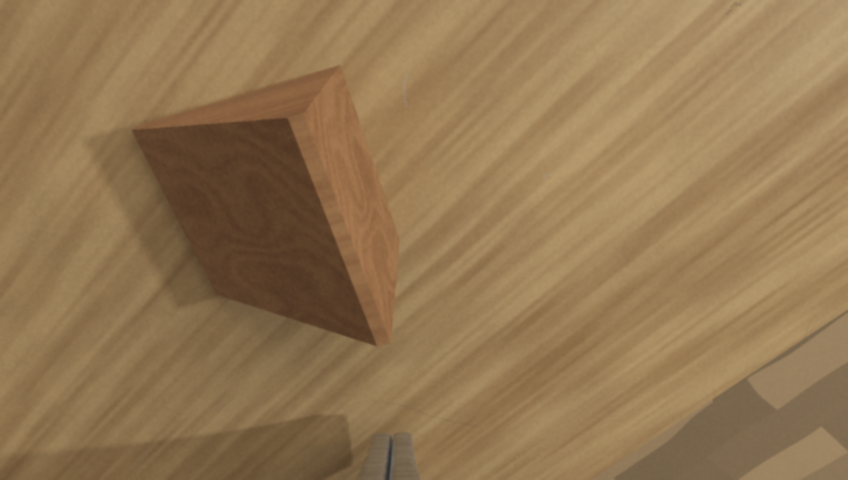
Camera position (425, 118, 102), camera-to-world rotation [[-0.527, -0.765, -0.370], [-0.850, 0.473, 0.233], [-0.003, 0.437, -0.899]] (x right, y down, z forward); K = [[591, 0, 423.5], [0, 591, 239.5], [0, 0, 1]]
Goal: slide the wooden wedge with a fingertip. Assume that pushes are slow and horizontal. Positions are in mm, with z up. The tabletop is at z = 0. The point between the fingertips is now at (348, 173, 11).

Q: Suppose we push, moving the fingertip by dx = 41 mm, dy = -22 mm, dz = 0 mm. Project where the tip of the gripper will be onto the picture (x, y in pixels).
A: (371, 260)

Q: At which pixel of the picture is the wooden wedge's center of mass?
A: (288, 202)

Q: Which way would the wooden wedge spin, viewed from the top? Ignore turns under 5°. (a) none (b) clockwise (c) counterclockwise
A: c

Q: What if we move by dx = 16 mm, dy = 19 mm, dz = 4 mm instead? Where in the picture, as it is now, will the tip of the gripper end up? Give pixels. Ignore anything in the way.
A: (272, 459)
